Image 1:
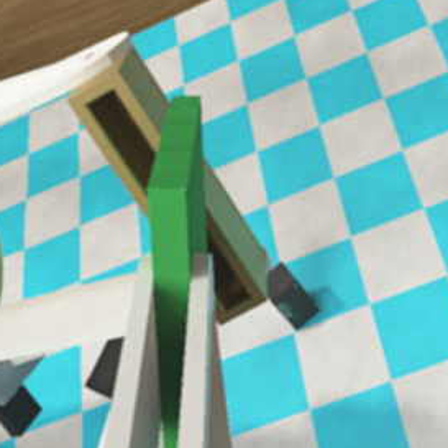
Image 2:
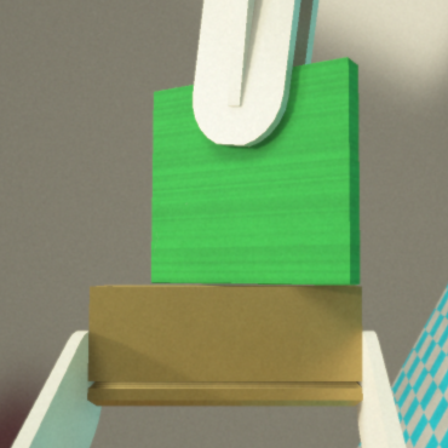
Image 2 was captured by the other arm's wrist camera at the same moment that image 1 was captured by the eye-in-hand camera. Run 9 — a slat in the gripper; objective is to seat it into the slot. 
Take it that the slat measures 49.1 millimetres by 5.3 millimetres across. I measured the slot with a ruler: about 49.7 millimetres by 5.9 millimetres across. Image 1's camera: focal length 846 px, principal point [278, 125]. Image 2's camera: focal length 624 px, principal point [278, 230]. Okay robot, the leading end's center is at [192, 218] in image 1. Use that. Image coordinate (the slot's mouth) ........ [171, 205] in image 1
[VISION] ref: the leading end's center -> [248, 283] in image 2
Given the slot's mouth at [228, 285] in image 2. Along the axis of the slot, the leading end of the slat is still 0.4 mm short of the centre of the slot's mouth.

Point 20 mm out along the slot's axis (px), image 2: [228, 191]
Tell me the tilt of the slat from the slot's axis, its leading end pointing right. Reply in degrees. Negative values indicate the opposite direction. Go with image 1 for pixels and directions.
0
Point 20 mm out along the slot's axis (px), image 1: [162, 253]
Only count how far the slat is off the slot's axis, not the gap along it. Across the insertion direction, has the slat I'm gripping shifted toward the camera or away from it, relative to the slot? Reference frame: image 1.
It has shifted away from the camera.
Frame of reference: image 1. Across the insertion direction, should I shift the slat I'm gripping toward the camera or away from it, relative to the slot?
I should shift it toward the camera.
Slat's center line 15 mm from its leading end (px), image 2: [248, 214]
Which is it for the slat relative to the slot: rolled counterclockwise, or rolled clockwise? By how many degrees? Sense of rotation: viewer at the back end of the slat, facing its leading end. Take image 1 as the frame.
29° clockwise
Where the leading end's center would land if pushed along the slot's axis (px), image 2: [248, 285]
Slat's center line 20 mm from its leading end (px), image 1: [185, 267]
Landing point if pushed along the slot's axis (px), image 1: [192, 217]
